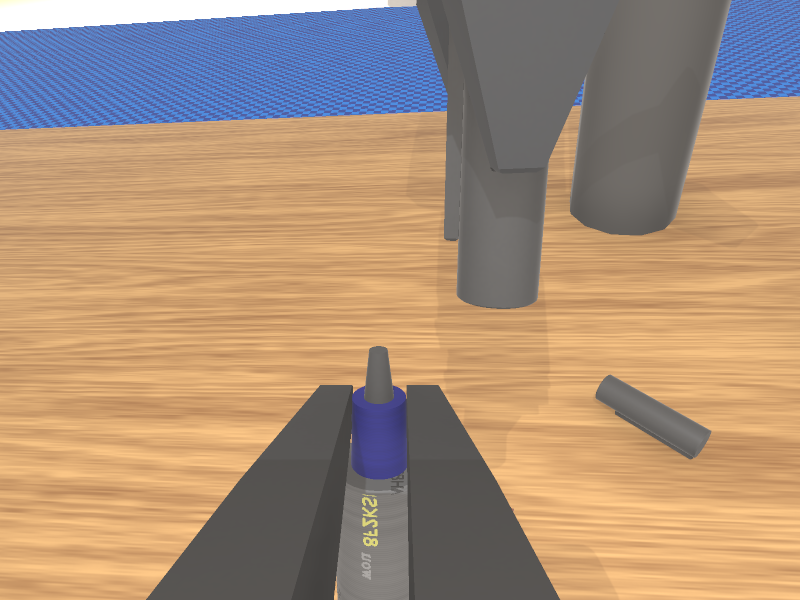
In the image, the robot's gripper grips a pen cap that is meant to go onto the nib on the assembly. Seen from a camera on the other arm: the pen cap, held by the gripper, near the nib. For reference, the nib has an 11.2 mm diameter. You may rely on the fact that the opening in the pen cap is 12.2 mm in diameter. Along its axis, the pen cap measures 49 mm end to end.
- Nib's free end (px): (378, 349)
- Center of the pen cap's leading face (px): (496, 296)
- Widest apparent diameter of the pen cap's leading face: 81 px
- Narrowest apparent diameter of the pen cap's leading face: 24 px
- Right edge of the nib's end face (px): (387, 350)
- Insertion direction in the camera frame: [0.00, 0.94, 0.33]
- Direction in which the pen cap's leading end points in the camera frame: [0.00, 0.95, 0.31]
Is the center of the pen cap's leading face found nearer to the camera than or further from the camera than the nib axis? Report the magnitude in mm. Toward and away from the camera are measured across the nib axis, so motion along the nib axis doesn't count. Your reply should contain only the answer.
Further, 2.0 mm
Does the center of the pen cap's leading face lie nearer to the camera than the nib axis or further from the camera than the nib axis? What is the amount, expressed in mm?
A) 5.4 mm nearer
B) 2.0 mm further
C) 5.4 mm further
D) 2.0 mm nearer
B
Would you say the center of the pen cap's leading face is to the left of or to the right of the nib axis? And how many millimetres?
Right, 20.7 mm
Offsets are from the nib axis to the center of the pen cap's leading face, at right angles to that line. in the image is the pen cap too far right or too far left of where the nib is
too far right
